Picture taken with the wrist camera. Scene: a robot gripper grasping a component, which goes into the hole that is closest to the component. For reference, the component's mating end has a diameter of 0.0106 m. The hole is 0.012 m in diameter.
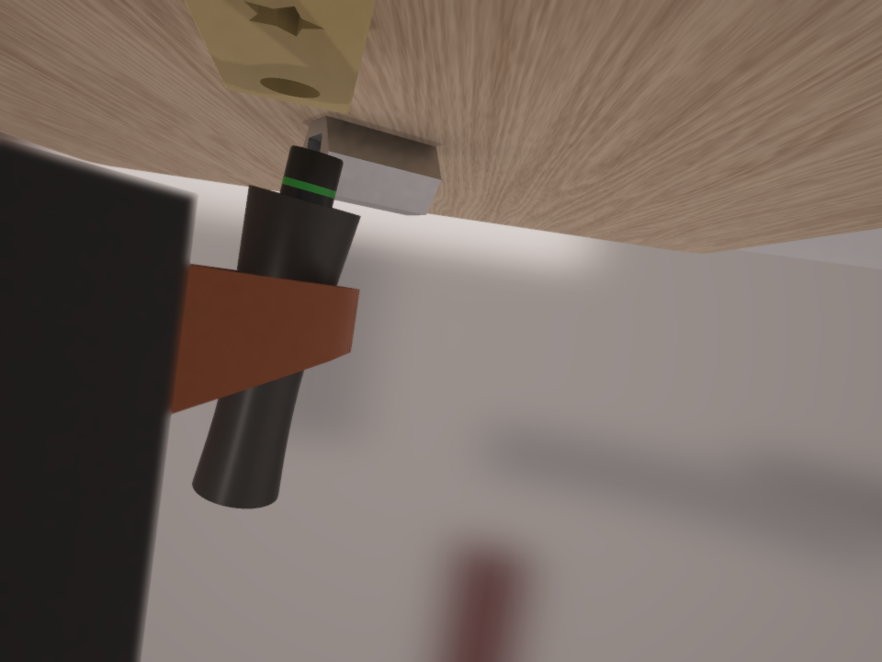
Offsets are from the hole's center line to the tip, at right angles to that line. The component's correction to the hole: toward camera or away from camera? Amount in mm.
Away from camera, 6 mm.
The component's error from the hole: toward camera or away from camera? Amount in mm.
Toward camera, 6 mm.
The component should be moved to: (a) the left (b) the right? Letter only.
a
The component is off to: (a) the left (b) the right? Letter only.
b
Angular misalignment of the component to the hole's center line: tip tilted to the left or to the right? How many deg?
6° right
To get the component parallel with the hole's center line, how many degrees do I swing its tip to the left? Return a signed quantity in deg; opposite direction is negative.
6
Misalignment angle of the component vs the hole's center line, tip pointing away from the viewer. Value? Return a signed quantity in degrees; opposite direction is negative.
-6
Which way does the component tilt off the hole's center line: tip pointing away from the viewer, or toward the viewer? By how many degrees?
6° toward
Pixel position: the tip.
[317, 153]
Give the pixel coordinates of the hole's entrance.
[290, 88]
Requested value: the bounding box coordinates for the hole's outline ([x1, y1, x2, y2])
[259, 77, 319, 98]
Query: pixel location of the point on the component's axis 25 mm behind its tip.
[287, 275]
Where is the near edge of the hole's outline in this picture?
[290, 80]
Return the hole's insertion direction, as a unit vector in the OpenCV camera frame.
[0.15, -0.99, -0.07]
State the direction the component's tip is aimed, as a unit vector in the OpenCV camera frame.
[0.27, -0.95, -0.15]
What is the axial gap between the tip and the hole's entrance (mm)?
13
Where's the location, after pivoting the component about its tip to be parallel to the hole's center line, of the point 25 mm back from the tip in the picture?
[300, 279]
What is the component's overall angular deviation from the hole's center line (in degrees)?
8
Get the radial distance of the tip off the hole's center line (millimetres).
9
